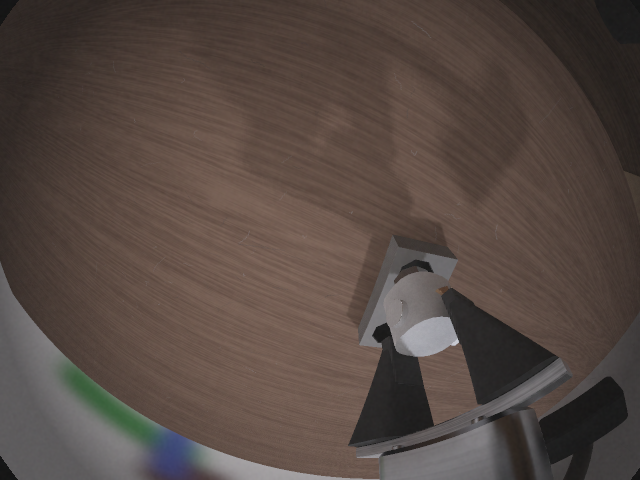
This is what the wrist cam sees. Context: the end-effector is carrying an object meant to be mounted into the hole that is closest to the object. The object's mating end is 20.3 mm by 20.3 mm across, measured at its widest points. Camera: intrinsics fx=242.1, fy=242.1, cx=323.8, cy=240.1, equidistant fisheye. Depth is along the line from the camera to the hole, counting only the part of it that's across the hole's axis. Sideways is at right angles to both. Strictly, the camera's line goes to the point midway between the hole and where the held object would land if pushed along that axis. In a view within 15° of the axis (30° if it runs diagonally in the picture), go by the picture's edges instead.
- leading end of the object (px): x=411, y=279
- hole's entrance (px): x=415, y=276
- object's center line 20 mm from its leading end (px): x=420, y=305
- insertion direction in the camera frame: [0.06, -0.42, 0.91]
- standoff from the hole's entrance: 9 mm
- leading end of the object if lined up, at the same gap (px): x=419, y=284
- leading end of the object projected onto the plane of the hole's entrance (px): x=407, y=271
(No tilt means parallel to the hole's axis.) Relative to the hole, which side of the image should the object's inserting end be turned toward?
Left
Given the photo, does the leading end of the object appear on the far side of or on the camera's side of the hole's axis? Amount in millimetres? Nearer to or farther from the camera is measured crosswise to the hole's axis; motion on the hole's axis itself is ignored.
6 mm to the camera's side
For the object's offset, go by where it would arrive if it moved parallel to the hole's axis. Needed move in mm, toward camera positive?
-6 mm
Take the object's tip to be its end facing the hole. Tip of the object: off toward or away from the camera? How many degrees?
Toward, 8°
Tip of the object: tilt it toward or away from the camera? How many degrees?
Away, 8°
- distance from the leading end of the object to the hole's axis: 7 mm
